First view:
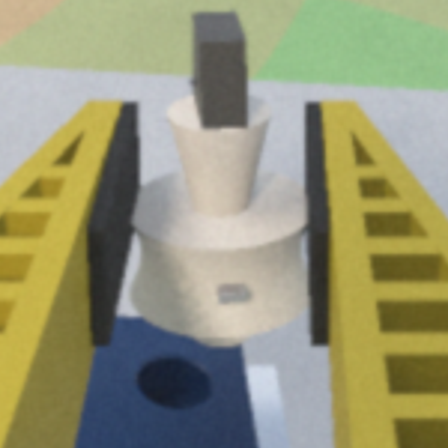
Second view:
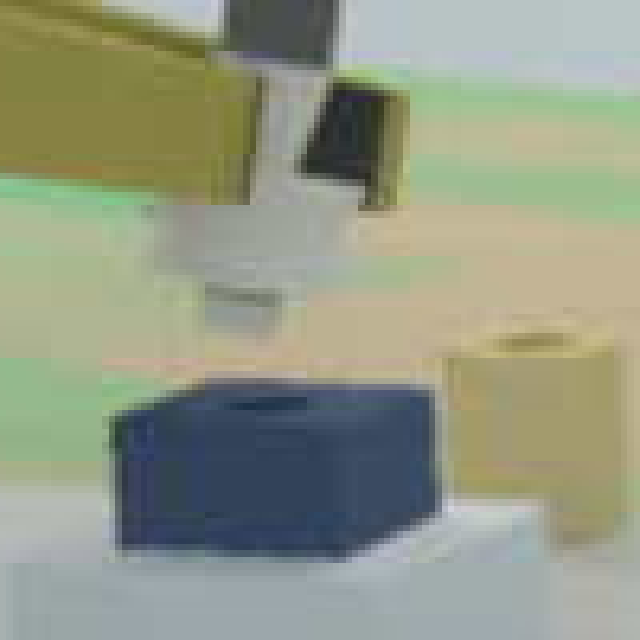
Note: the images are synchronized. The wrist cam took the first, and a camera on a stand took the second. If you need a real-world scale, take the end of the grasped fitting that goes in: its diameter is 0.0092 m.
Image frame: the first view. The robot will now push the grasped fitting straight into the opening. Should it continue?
Not yet. Tilt the grasped fitting's top 10° right and 6° towards the camera, pivoting on its tip. Move the grasped fitting 5.2 mm left. Then guide it straight in.
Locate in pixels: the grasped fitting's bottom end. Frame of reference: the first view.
[222, 329]
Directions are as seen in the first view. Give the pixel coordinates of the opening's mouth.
[174, 380]
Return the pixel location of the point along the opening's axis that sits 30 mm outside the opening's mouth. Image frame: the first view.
[207, 199]
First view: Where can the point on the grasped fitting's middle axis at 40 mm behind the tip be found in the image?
[218, 54]
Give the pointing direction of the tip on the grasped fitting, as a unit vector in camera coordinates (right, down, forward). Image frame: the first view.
[0.00, 0.96, 0.28]
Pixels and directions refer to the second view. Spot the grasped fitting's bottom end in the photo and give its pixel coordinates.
[235, 331]
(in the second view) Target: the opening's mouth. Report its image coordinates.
[265, 404]
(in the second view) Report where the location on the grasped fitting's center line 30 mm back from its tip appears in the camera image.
[272, 79]
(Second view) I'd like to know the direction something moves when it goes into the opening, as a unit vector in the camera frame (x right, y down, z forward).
[0.00, 0.97, 0.24]
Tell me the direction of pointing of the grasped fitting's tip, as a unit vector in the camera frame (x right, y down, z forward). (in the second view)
[-0.17, 0.98, 0.12]
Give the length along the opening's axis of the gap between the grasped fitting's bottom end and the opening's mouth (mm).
9.7 mm
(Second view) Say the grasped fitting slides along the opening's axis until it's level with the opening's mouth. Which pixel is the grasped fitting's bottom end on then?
[240, 412]
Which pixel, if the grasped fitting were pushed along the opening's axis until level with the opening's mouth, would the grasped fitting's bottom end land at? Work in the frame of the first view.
[211, 385]
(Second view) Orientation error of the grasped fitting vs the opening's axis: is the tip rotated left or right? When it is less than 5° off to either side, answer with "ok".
Left
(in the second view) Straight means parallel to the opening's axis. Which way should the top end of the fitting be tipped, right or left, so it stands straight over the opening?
It should be tipped left.
